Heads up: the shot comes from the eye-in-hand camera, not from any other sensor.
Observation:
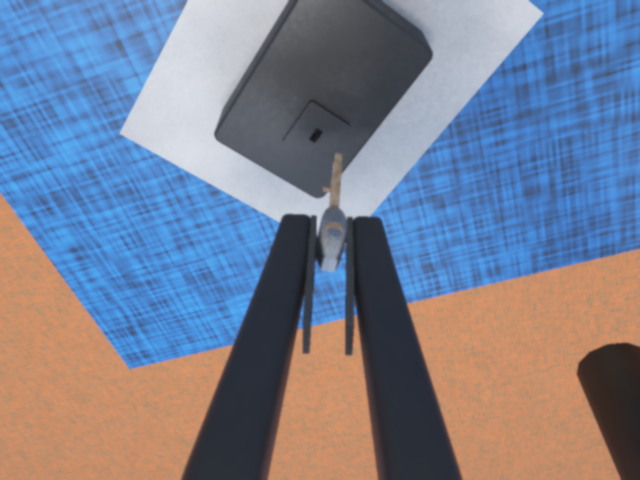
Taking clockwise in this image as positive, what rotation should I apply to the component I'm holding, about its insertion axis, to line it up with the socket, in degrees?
+25°

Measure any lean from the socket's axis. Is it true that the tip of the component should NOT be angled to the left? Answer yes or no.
no

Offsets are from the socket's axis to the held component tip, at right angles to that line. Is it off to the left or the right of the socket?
right

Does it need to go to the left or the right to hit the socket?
left

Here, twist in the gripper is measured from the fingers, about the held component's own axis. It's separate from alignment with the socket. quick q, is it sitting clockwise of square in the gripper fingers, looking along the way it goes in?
yes

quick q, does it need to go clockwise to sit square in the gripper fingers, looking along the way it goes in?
no

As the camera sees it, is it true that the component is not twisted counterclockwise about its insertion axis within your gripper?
Yes

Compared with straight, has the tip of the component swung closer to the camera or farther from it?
closer

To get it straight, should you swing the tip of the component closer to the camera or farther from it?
farther

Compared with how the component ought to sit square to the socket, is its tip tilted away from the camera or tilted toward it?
Toward it
